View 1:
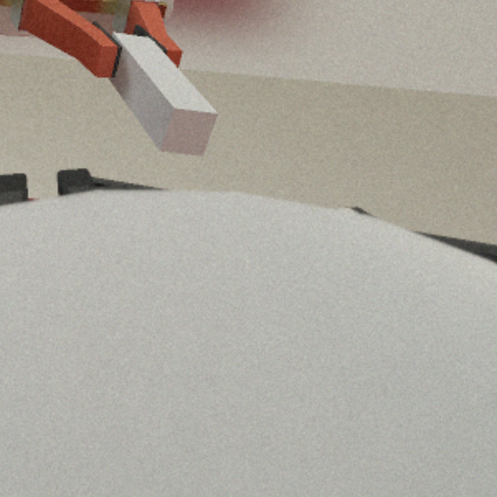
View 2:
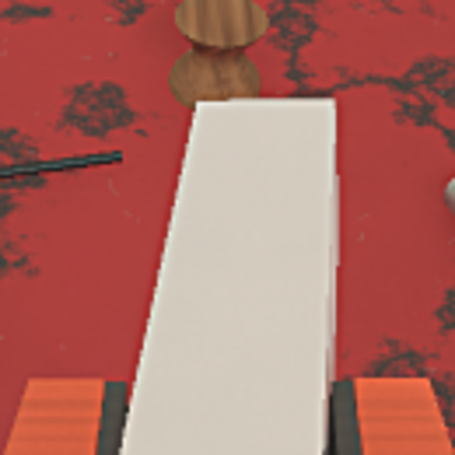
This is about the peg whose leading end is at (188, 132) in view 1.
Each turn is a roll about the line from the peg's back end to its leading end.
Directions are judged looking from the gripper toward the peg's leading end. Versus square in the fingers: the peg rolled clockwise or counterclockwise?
Counterclockwise
